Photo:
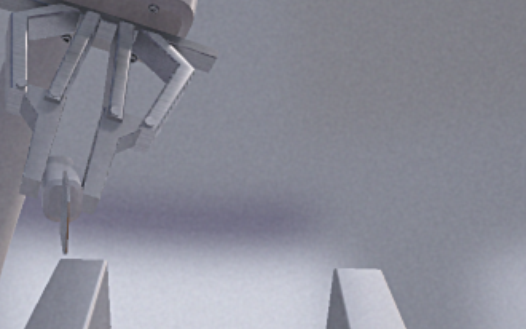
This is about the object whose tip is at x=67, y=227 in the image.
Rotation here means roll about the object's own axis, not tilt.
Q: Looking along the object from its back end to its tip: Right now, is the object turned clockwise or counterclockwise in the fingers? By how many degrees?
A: clockwise, 13°
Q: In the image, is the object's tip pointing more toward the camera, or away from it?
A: toward
